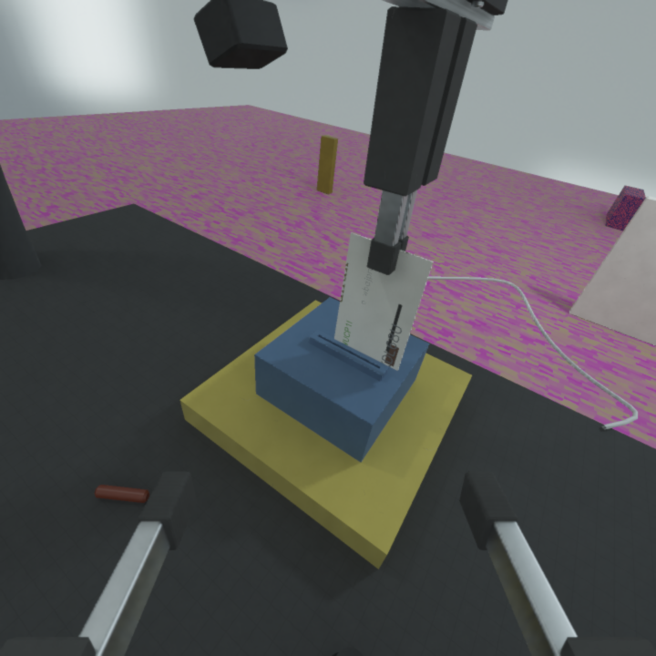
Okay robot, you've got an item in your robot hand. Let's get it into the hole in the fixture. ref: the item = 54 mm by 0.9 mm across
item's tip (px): [364, 353]
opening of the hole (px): [347, 350]
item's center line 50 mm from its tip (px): [378, 297]
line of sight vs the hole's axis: 47.8°
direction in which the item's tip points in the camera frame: [-0.11, 0.79, 0.61]
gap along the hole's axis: 4 mm
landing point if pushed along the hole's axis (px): [364, 357]
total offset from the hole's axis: 13 mm
